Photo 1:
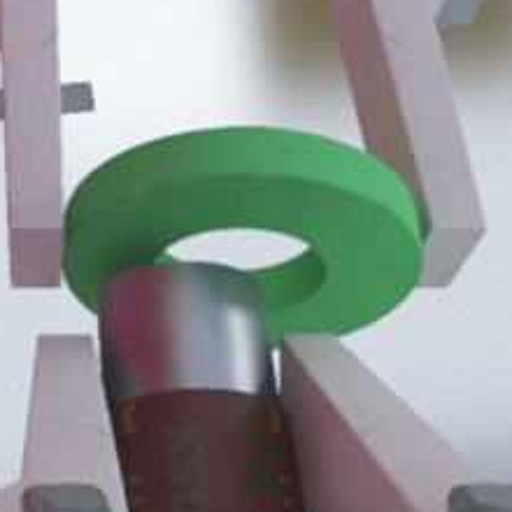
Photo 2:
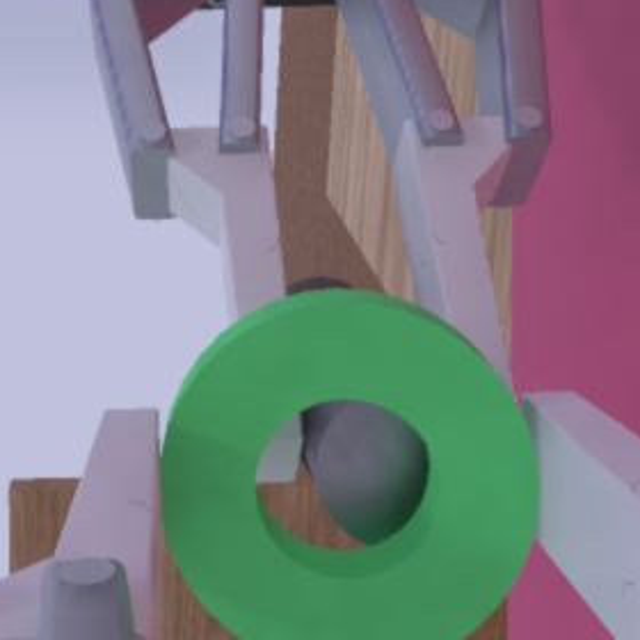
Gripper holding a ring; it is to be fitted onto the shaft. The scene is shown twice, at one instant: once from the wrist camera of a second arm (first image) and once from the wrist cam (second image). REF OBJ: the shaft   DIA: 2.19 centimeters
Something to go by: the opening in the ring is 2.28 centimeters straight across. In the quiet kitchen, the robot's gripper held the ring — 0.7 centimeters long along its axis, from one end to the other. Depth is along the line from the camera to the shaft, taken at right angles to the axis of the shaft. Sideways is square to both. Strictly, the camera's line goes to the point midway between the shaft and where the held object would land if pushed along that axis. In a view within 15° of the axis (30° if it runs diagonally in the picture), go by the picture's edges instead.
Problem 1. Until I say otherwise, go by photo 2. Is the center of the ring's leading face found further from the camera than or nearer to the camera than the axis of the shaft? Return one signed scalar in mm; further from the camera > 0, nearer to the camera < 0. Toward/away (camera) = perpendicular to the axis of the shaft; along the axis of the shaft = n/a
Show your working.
Photo 2: leading end at (341,465), shaft at (398,469)
Photo 1: leading end at (238,274), shaft at (179,298)
Let g be the gap along the axis, d the offset away from photo 2's camera, and s the offset to the right in photo 2
s ≈ -6.4 mm
In photo 2 it looks -3.8 mm out along the axis: 0.39 g + 0.92 d + 0.05 s = -3.8
In photo 1 it looks 2.5 mm out along the axis: 0.91 g - 0.34 d + 0.23 s = 2.5
Solving: g = 2.5 mm, d = -4.9 mm
=> -4.9

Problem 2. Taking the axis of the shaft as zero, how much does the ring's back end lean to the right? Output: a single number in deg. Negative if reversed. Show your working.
Leading end at (341,465)
10 mm back along its center line: (349,500)
If it were straight, that would be at (355,495)
The difference has a component of 7.1 px to the left
At about 8.25 px/mm, that's 7.1 / 8.25 = 0.9 mm
Its back end leans asin(0.9 / 10) = 5° that way, so its leading end points to the right
=> -5

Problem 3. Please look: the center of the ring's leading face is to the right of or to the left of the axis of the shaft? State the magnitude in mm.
Left, 6.4 mm
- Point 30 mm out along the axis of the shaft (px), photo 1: (160,109)
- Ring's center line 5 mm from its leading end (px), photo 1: (235,241)
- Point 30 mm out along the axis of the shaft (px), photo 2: (460,575)
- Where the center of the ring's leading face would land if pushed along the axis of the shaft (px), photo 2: (338,458)
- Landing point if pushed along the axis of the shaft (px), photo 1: (240,292)

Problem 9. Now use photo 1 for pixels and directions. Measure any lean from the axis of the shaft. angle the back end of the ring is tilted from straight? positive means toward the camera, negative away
-4°

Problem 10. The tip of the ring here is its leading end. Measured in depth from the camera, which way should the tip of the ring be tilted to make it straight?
Away from the camera
